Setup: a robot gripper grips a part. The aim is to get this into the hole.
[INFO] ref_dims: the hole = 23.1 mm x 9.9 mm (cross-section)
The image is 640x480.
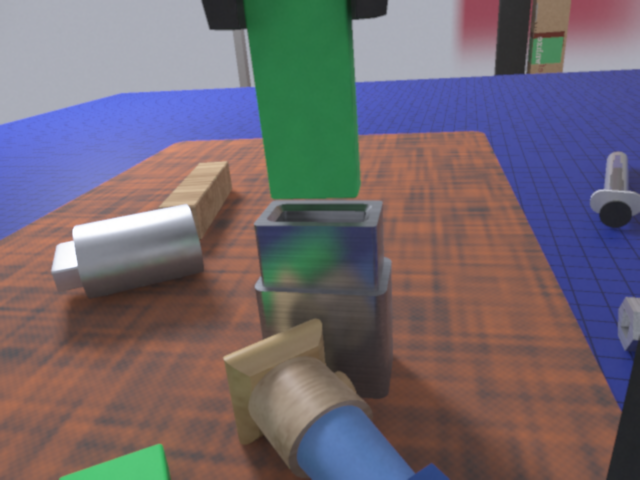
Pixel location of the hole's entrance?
(319, 212)
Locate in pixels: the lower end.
(316, 192)
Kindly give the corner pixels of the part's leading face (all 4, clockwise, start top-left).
(280, 187), (359, 186), (355, 198), (272, 199)
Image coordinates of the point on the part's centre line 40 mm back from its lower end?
(300, 26)
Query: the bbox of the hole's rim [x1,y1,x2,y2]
[271, 205, 366, 220]
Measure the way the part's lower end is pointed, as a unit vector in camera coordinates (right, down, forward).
[0.09, 0.89, 0.45]
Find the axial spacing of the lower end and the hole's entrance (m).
0.005 m
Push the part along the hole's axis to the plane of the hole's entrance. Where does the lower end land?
(317, 209)
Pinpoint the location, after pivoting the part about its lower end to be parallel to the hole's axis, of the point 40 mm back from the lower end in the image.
(302, 25)
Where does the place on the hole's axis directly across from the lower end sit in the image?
(318, 195)
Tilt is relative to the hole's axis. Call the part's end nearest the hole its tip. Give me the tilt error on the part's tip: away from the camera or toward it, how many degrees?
Away from the camera, 3°
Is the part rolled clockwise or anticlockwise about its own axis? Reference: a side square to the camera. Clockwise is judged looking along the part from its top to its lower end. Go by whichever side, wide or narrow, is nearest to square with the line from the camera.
clockwise
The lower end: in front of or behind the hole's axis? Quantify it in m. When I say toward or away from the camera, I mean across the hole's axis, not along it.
behind, 0.002 m
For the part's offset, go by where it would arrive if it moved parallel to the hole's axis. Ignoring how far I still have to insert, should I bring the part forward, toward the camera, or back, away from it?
I should bring it forward.
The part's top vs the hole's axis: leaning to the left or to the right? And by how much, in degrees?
left, 1 deg
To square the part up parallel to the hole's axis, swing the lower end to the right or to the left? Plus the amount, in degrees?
left, 1 deg
